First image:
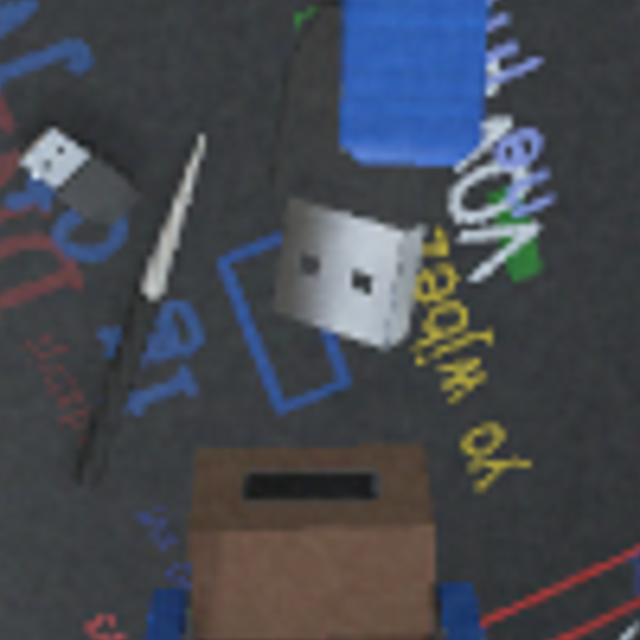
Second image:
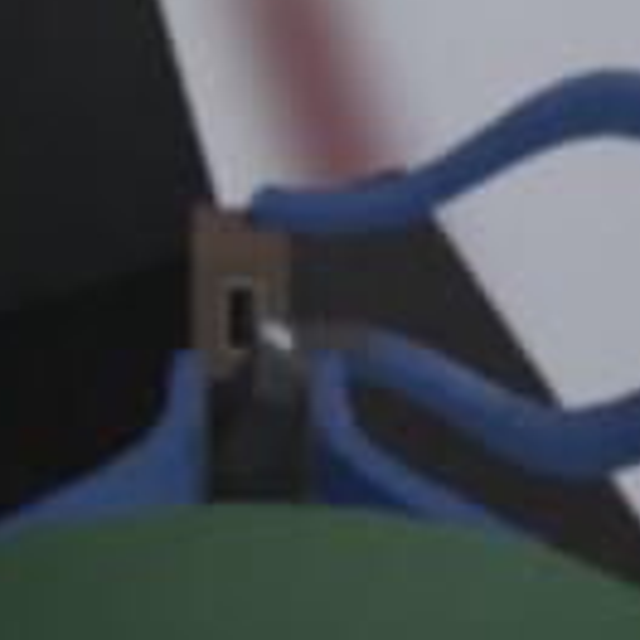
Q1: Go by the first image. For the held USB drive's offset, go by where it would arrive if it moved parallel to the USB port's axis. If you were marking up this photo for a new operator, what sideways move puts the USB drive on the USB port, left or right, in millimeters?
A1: Left, 3 mm

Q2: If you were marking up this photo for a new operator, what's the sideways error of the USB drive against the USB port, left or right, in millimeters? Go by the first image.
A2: Right, 3 mm

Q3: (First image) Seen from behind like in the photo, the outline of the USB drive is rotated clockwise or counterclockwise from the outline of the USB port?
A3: clockwise

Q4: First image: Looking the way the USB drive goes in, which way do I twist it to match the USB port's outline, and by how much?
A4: Counterclockwise, 30°

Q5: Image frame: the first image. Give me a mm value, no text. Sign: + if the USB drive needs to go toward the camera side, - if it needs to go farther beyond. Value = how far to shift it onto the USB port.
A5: -2

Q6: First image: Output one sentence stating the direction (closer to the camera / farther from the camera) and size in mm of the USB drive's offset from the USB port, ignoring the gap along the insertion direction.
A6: The USB drive is 2 mm closer to the camera.

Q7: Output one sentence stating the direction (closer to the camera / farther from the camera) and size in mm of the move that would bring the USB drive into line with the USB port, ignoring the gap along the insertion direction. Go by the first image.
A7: Move it 2 mm farther from the camera.

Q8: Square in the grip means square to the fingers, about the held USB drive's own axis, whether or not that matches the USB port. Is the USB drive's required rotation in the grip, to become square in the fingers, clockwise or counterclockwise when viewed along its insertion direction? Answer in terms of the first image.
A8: Counterclockwise

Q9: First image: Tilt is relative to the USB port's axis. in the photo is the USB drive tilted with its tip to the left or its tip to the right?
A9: left
